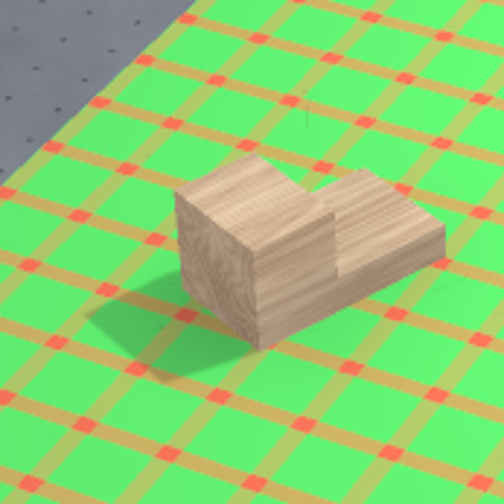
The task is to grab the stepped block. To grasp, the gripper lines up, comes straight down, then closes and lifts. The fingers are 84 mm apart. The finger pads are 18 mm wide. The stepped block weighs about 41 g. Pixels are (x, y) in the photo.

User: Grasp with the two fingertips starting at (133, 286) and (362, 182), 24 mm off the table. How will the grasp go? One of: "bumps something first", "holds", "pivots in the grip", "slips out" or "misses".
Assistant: holds
